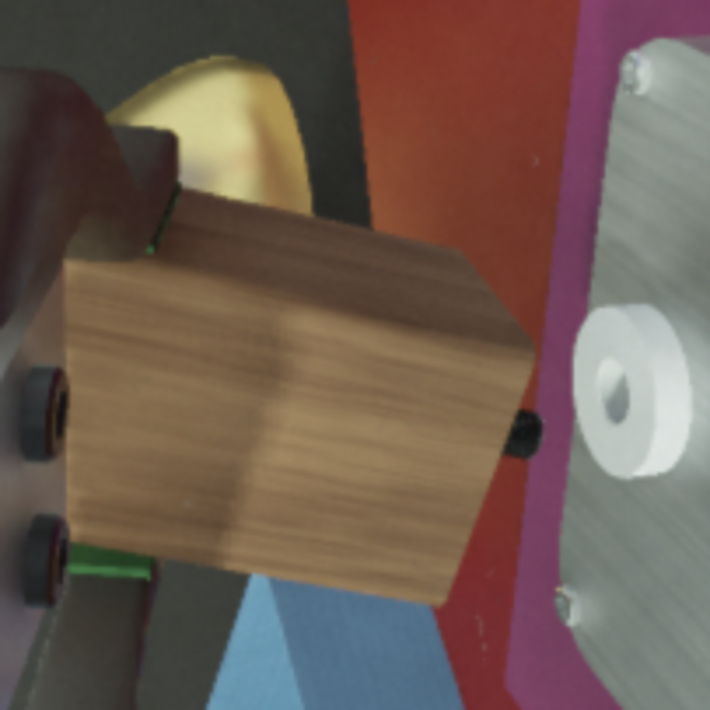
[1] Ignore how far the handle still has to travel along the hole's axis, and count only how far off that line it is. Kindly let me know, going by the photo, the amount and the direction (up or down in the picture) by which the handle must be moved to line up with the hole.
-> Up, 4.1 mm

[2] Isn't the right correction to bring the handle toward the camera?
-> Yes

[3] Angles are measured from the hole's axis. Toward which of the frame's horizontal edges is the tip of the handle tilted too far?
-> Toward the bottom edge

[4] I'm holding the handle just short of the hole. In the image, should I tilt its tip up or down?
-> Up
